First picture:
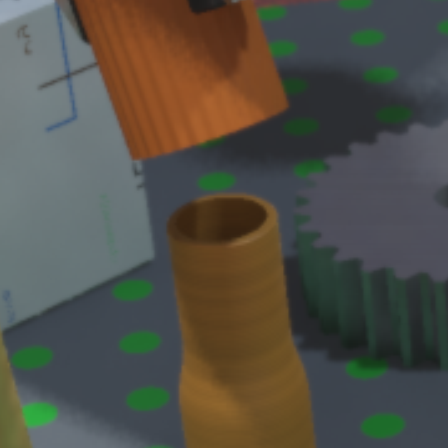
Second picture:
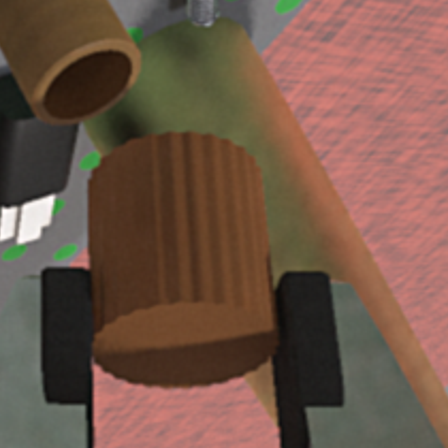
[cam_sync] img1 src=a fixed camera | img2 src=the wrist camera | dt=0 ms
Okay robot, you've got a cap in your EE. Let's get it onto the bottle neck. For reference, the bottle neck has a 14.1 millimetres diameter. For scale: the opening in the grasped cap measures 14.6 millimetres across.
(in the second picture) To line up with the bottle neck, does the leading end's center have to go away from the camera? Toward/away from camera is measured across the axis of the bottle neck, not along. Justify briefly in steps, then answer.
The second picture: leading end at [174, 186], bottle neck at [88, 85]
The first picture: leading end at [210, 132], bottle neck at [221, 218]
Let g be the gap along the axis, d the offset away from the second picture's camera, and s the offset to the right in the second picture
s ≈ 2.8 mm
In the second picture it looks 14.7 mm out along the axis: 0.84 g + 0.54 d - 0.01 s = 14.7
In the first picture it looks 10.5 mm out along the axis: 0.88 g - 0.4 d - 0.25 s = 10.5
Solving: g = 14.7 mm, d = 4.4 mm
So: No
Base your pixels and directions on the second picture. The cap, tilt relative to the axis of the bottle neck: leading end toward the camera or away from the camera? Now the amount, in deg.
Away, 12 deg
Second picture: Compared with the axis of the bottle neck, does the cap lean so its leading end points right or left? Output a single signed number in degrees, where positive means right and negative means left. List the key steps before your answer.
Leading end at [174, 186]
20 mm back along its center line: [183, 339]
If it were straight, that would be at [257, 329]
The difference has a component of 68.6 px left
At about 9.3 px/mm, that's 68.6 / 9.3 = 7.4 mm
Its rear end leans asin(7.4 / 20) = 22° that way, so its leading end points right
So: 22
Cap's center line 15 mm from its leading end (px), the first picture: [168, 13]
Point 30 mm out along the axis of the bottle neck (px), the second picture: [207, 295]
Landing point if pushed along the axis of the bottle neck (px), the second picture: [118, 91]
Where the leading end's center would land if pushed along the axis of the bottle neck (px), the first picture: [224, 238]
